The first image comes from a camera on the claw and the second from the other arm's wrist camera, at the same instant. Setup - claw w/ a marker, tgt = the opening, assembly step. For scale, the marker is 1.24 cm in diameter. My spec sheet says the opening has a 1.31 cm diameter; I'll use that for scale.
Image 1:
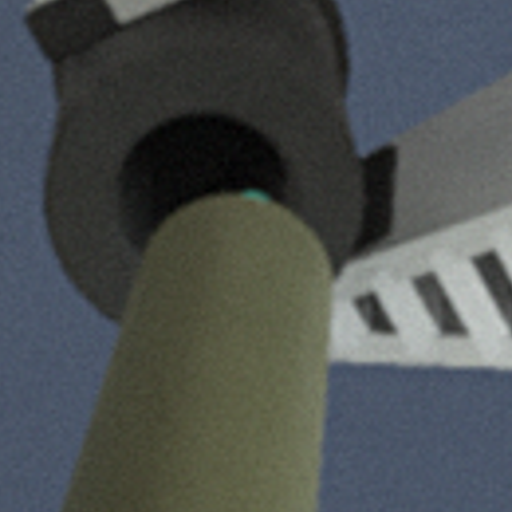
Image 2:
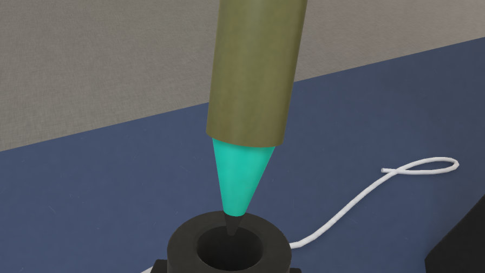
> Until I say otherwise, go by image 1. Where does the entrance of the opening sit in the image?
(203, 199)

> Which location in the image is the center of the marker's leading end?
(253, 198)

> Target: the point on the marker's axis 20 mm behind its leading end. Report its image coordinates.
(233, 301)

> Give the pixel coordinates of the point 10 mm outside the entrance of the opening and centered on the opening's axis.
(204, 248)

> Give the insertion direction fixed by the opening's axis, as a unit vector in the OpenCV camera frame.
[-0.01, -0.19, 0.98]

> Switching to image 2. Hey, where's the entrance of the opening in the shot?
(230, 243)

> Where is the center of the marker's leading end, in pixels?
(231, 233)

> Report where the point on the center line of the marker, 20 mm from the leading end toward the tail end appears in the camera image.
(246, 122)

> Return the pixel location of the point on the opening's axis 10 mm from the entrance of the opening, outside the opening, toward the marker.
(233, 197)

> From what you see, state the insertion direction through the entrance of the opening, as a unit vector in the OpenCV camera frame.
[-0.08, 0.94, 0.33]

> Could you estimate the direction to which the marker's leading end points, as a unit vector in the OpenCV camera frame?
[-0.13, 0.96, 0.26]

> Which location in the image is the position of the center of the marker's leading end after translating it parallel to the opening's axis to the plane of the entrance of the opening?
(229, 258)

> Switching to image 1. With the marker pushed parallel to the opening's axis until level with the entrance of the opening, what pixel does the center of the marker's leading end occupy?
(251, 174)

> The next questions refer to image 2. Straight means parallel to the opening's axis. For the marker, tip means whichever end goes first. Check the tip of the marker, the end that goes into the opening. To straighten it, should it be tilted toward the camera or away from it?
Away from it

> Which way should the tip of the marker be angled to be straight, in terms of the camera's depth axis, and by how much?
Away from the camera, 4°

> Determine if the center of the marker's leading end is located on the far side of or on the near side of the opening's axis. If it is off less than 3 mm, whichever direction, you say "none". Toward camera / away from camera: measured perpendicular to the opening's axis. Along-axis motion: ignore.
Near side

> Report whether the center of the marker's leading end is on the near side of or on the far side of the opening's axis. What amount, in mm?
4 mm to the near side

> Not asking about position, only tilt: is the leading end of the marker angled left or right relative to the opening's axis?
Left

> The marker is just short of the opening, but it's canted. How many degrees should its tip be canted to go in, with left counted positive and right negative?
-3°

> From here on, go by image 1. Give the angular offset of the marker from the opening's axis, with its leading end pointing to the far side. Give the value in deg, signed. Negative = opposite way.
1
